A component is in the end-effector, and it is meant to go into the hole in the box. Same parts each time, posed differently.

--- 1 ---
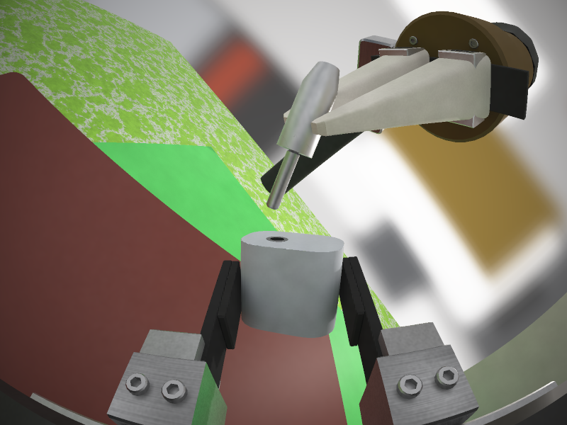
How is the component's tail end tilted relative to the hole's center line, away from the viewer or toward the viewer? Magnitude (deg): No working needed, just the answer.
5 deg toward
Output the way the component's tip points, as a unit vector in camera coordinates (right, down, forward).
[-0.37, 0.91, 0.19]
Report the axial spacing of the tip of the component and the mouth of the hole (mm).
10

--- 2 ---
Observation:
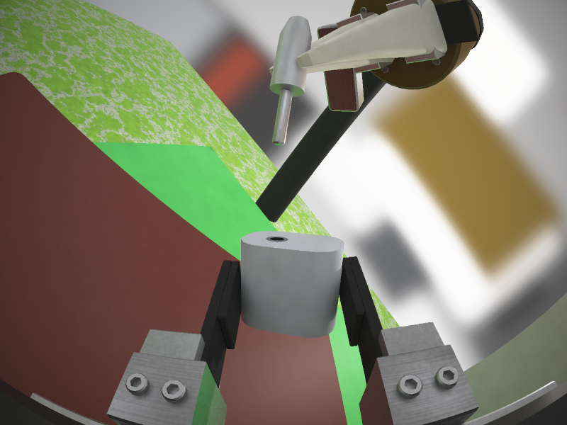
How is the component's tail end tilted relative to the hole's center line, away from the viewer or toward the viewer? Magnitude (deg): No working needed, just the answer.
4 deg away
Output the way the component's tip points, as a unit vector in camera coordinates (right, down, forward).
[-0.15, 0.99, 0.06]
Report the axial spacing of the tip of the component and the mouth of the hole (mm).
29

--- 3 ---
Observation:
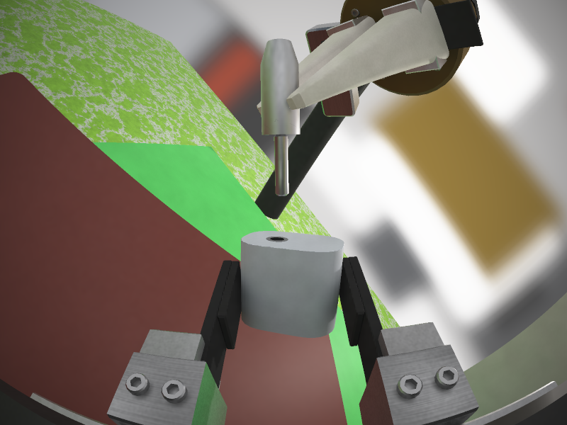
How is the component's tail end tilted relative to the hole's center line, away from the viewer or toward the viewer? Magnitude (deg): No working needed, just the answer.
8 deg toward
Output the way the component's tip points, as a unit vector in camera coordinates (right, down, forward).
[0.02, 0.96, 0.28]
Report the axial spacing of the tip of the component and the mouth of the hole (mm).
14
